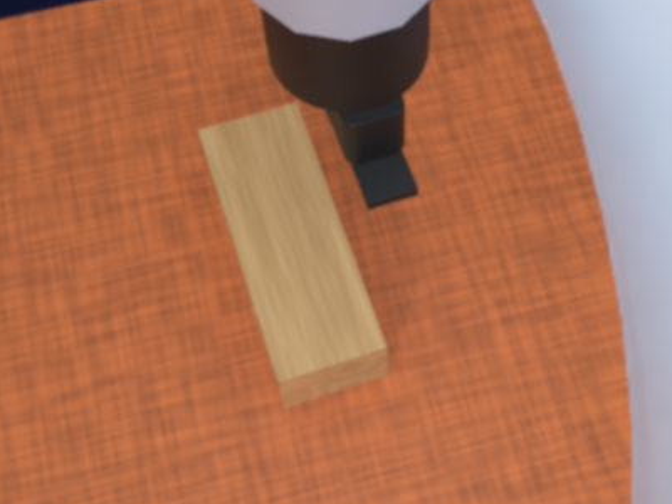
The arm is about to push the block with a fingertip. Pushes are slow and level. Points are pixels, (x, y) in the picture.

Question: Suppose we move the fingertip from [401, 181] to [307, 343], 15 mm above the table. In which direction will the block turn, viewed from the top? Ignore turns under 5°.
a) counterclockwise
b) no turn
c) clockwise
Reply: c
